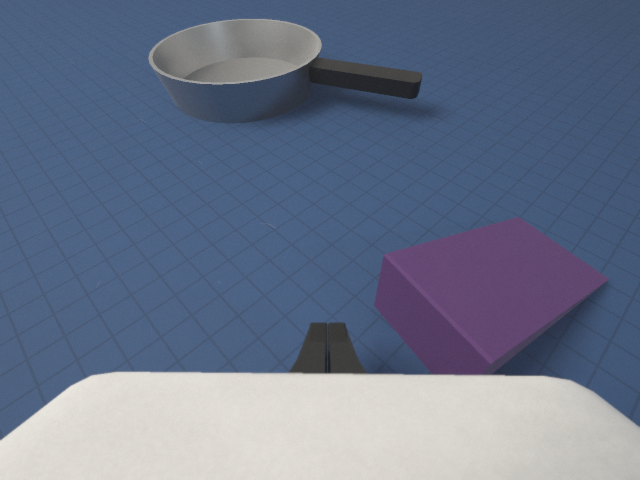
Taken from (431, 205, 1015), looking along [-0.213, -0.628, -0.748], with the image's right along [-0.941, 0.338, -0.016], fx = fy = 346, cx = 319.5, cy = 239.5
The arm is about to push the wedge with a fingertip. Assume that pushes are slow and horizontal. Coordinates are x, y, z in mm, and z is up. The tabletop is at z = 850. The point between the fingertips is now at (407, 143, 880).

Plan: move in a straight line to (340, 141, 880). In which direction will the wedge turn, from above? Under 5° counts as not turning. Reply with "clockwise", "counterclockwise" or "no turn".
no turn

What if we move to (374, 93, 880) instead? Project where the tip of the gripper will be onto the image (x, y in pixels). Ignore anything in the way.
(352, 233)

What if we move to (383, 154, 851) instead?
(383, 368)

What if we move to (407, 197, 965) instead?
(466, 392)
